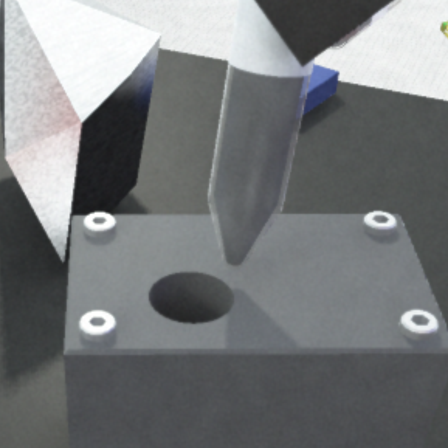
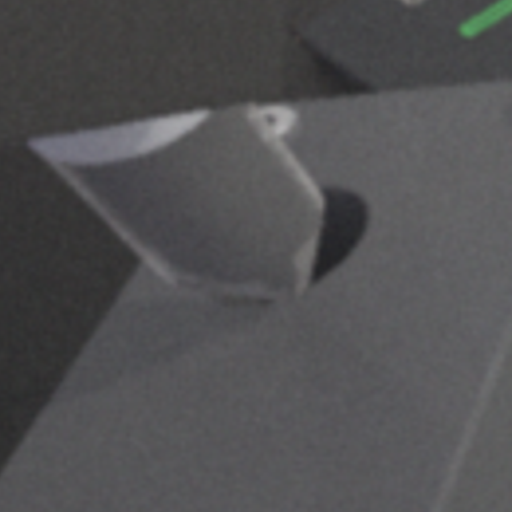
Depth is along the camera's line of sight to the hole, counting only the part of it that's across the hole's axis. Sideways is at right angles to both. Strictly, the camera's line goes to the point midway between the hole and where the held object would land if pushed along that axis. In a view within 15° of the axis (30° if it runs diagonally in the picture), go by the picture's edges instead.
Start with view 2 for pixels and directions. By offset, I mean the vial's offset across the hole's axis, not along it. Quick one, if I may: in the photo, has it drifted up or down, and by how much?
Down, 2.3 mm
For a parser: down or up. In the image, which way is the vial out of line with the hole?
down
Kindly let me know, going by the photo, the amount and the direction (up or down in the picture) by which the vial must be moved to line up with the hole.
Up, 2.3 mm
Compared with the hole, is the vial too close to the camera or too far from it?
Too close
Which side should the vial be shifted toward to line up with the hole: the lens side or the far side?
the far side
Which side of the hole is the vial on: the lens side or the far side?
the lens side
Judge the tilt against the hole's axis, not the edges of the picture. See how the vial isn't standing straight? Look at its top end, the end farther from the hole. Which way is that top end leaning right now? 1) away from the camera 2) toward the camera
2
